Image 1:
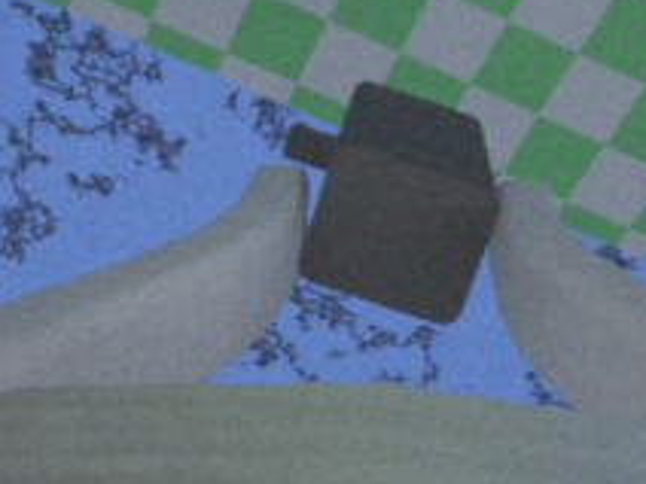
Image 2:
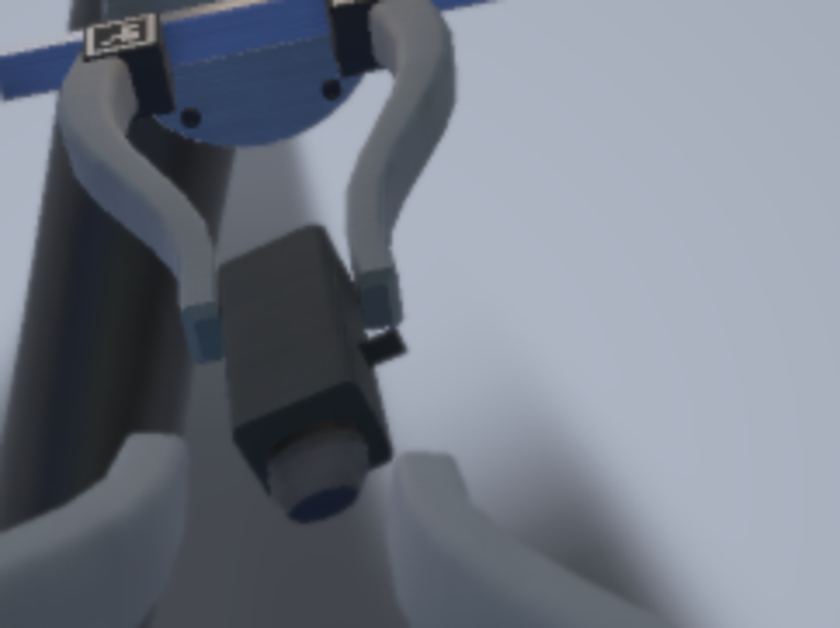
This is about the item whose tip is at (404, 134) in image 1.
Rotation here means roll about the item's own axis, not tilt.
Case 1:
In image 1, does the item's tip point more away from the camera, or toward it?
away
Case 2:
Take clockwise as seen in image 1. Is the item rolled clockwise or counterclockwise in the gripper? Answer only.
clockwise
